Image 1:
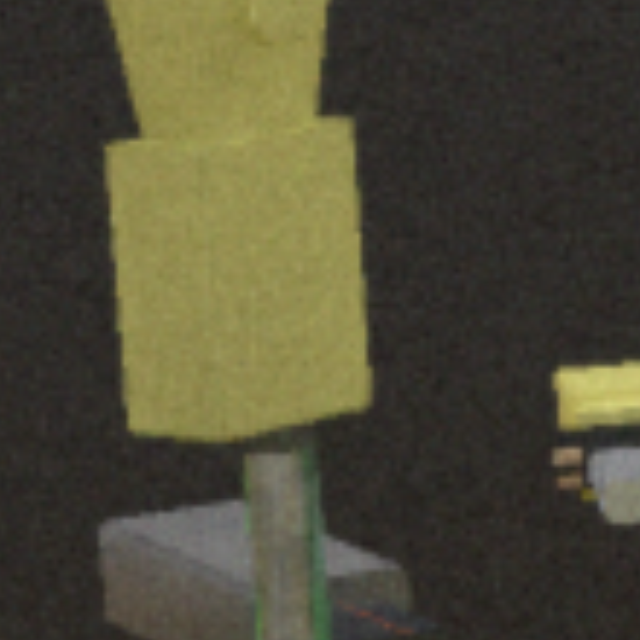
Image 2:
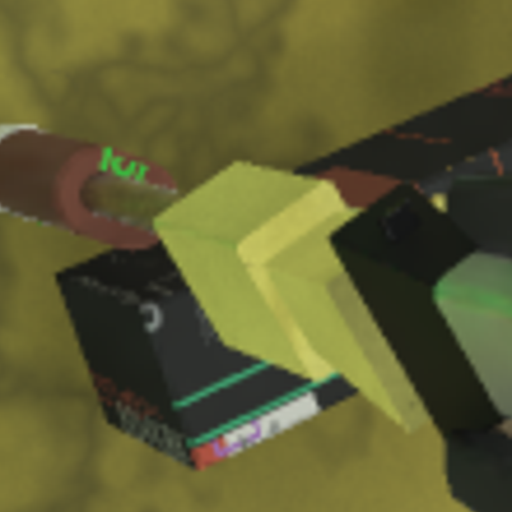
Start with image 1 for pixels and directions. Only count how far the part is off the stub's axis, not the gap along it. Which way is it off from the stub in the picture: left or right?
Left
